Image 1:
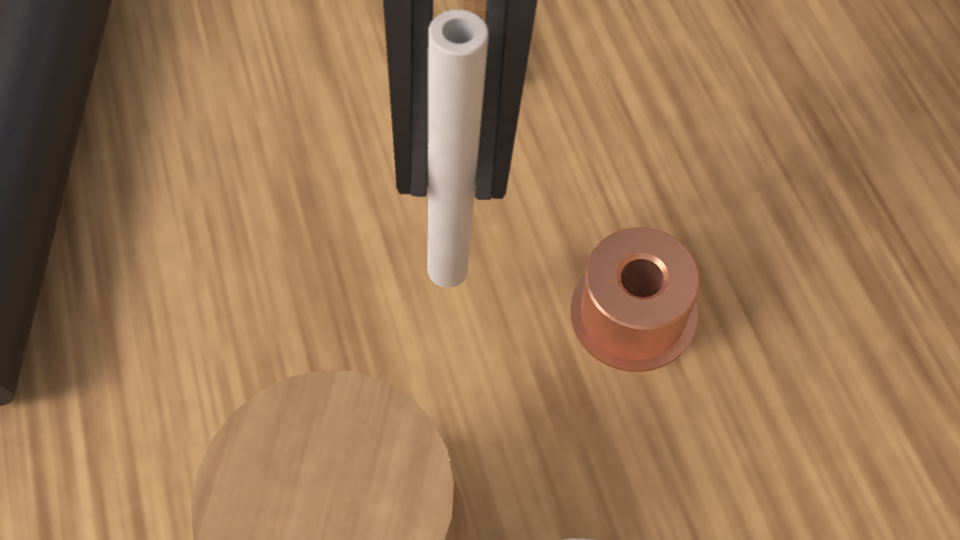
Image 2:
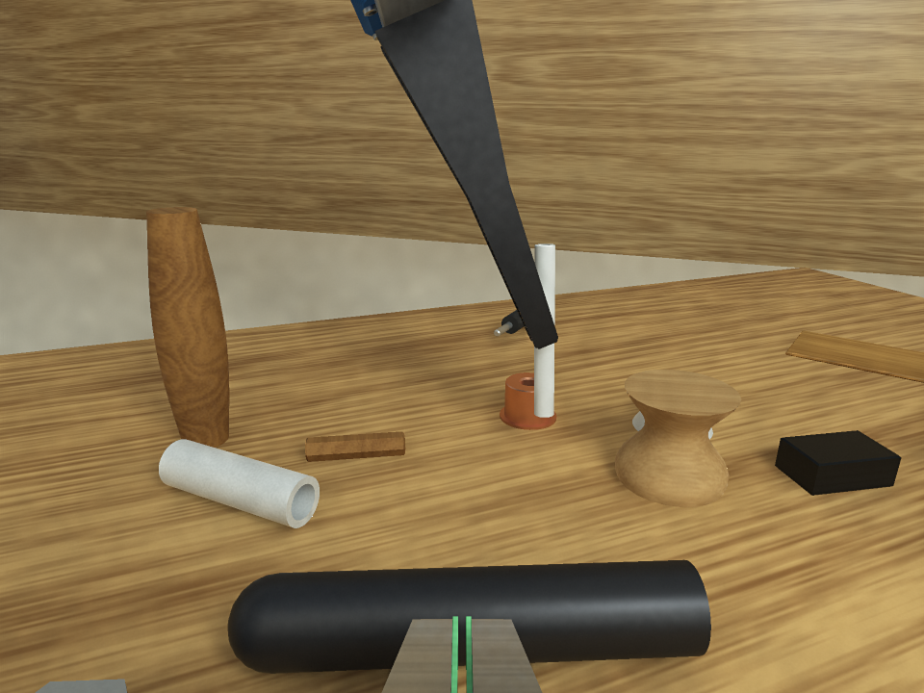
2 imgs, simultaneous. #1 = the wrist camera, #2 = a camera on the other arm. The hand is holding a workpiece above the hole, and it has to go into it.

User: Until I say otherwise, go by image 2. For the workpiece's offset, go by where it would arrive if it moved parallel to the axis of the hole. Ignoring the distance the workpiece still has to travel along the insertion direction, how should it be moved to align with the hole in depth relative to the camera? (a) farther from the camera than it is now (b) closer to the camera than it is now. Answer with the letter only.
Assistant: a

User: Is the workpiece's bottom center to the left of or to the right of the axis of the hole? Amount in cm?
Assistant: 0.63 cm right

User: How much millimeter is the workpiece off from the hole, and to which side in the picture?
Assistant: 6.3 mm to the right

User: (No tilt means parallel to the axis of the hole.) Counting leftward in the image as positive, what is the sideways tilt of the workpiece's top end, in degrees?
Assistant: 2.8°

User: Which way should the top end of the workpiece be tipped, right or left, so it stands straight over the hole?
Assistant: It should be tipped right.

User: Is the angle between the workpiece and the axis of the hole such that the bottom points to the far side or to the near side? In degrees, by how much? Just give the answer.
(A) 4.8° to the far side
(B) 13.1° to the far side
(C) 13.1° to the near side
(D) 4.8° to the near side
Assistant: D

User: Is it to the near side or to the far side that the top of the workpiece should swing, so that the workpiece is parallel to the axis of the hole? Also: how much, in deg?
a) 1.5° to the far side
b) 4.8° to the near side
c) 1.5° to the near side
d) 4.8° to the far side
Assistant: b

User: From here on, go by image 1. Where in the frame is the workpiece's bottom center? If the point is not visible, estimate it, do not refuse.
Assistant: (447, 269)

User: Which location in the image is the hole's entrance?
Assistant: (642, 276)

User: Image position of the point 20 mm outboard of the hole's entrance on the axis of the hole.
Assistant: (656, 221)

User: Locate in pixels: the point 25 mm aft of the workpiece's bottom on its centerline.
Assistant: (451, 194)

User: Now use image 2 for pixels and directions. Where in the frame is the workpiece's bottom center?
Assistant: (544, 413)

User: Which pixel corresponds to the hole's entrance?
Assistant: (529, 381)

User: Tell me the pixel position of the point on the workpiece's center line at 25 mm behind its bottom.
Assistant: (544, 348)

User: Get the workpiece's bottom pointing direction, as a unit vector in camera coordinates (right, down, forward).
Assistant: [0.03, 0.96, 0.26]

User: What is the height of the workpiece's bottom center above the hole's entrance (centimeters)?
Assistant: 0.21

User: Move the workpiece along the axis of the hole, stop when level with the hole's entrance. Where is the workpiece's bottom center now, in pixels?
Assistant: (543, 419)

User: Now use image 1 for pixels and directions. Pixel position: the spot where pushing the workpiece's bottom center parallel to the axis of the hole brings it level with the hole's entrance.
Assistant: (448, 274)
